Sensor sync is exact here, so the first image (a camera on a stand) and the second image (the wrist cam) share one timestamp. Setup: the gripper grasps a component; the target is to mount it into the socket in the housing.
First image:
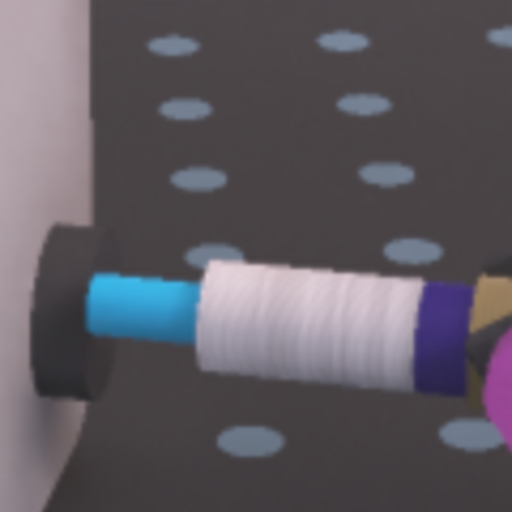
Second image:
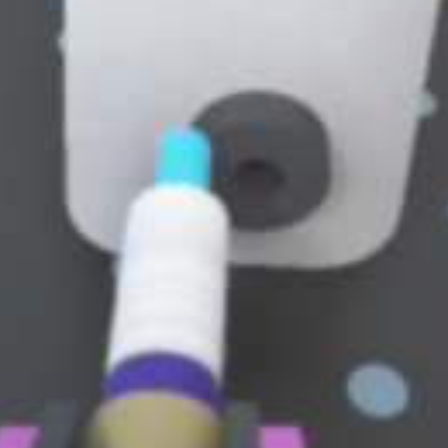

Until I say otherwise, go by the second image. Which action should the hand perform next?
Shift the component 6.5 mm right and 4.4 mm away from the camera. Then guide it straight in.
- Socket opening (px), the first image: (103, 314)
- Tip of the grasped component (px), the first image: (93, 303)
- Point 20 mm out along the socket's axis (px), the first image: (362, 337)
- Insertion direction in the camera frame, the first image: [-0.97, -0.07, 0.22]
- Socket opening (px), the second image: (257, 178)
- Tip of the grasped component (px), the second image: (184, 146)
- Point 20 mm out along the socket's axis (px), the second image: (260, 366)
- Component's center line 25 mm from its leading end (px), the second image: (162, 392)
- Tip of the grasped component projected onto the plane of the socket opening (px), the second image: (185, 140)
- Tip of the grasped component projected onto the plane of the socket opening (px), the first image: (83, 302)
